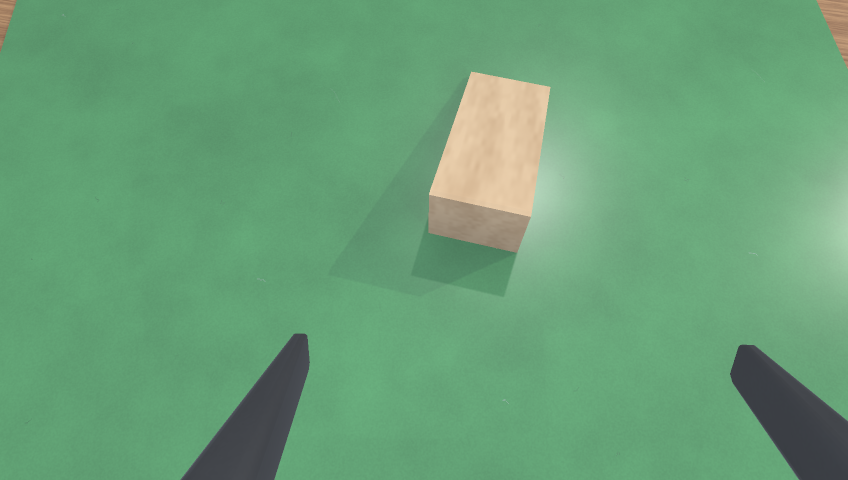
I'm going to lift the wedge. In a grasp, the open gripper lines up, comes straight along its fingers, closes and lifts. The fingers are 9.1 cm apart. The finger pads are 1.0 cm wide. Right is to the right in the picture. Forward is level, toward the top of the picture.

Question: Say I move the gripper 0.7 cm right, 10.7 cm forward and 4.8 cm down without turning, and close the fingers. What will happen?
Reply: The fingers miss it, and close on air.

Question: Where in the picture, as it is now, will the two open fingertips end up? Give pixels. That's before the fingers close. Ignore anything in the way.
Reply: [376, 91] and [624, 96]

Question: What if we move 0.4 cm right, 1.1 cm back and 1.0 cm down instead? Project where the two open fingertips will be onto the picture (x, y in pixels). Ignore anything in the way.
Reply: [332, 407] and [741, 419]

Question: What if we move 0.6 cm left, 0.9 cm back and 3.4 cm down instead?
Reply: [307, 412] and [654, 421]
